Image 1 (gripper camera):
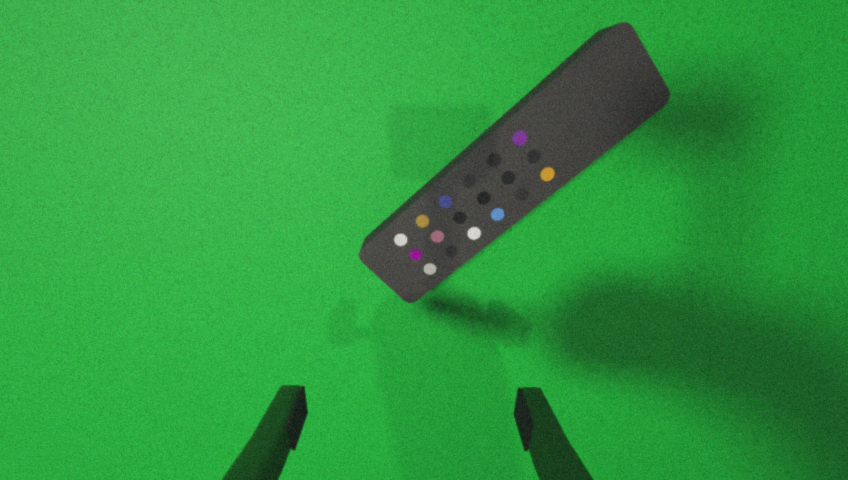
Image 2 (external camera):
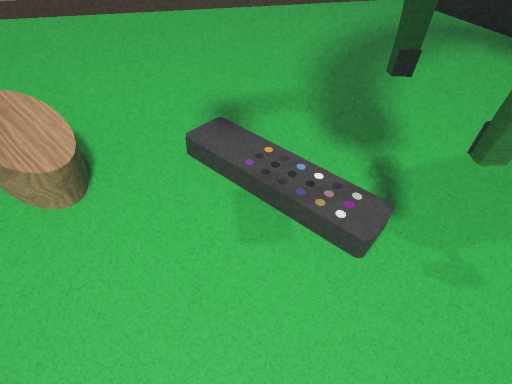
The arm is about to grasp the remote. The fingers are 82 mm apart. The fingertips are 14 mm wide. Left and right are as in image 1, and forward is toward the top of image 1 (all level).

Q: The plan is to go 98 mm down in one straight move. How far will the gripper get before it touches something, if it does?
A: About 92 mm
